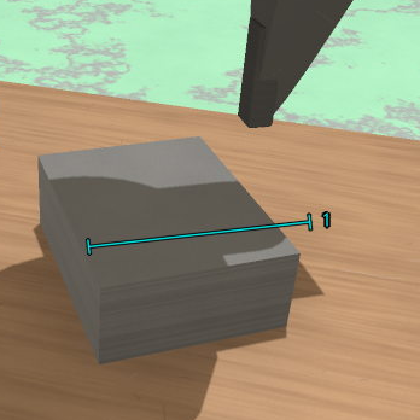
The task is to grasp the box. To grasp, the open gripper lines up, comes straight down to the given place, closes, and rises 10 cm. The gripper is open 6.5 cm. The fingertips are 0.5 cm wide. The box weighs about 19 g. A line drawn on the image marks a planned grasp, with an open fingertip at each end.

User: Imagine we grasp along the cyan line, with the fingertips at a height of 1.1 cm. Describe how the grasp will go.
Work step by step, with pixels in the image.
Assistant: Open fingertips: [88, 246] and [309, 221]
Way in: a finger hits the box at [83, 202].
Answer: A finger hits the box on the way in.
